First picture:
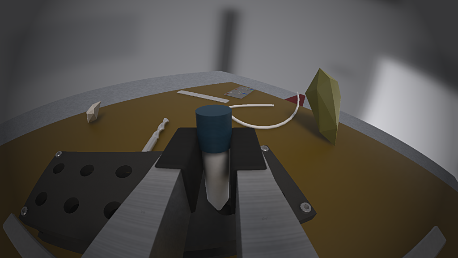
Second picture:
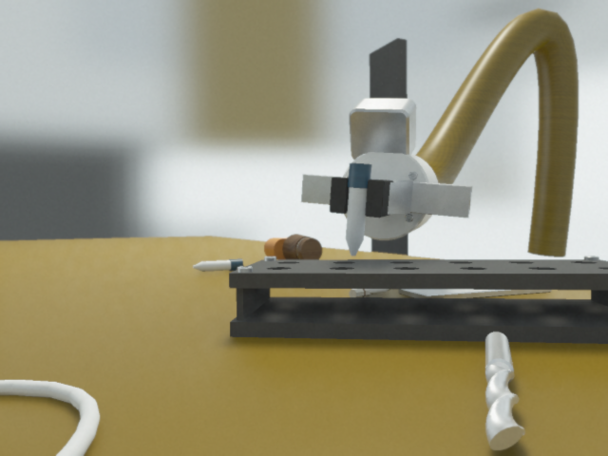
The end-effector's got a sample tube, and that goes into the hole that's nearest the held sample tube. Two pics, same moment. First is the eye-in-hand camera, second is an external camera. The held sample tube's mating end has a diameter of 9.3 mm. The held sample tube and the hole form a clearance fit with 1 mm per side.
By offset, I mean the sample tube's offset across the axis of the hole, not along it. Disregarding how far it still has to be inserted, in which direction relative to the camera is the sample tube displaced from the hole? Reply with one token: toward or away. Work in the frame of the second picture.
away
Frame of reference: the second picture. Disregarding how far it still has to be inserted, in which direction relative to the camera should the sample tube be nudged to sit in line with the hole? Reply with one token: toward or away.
toward
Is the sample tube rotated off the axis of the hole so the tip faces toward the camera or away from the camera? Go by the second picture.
away
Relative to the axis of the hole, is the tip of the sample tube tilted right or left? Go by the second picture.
left
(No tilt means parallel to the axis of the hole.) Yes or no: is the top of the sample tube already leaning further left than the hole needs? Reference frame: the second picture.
no
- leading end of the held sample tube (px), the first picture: [218, 208]
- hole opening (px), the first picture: [225, 205]
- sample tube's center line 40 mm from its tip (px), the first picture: [214, 128]
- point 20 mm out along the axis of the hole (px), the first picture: [230, 178]
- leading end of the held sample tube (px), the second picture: [353, 255]
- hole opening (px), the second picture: [344, 262]
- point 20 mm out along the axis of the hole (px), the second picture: [343, 222]
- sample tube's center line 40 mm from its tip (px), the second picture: [359, 176]
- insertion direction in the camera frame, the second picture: [0.01, 1.00, 0.02]
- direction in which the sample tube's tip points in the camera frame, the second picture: [-0.07, 0.99, 0.12]
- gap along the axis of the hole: 0.33 cm
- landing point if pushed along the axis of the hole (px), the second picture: [353, 262]
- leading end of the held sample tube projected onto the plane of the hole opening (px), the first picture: [218, 212]
